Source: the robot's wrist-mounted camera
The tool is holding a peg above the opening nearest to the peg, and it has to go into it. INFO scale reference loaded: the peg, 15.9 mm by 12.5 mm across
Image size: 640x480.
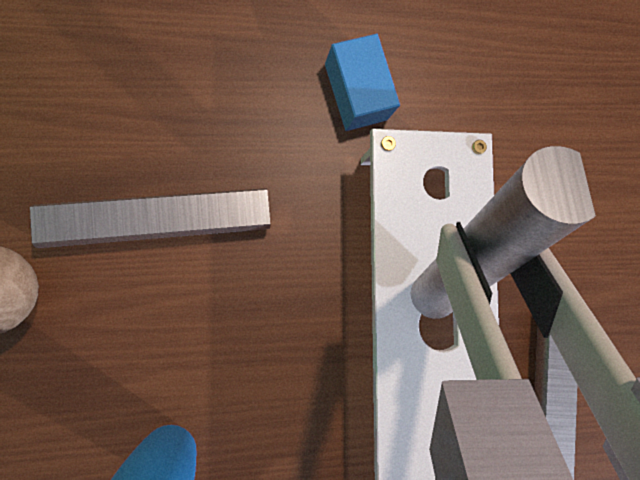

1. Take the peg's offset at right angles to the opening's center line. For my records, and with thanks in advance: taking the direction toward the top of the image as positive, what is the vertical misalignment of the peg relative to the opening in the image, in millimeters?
+10.0 mm
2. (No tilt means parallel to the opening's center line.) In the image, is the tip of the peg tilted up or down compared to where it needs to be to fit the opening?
down
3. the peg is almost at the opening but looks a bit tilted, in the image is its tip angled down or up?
its tip is angled down.
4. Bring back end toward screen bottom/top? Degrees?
Toward screen bottom, 14°
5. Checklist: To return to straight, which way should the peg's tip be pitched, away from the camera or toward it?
The tip should be pitched 6° toward the camera.
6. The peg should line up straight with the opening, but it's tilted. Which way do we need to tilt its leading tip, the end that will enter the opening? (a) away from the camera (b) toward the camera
b
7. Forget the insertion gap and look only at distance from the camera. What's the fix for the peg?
Move it away from the camera.
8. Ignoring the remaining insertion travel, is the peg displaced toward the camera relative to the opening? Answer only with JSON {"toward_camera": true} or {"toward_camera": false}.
{"toward_camera": true}
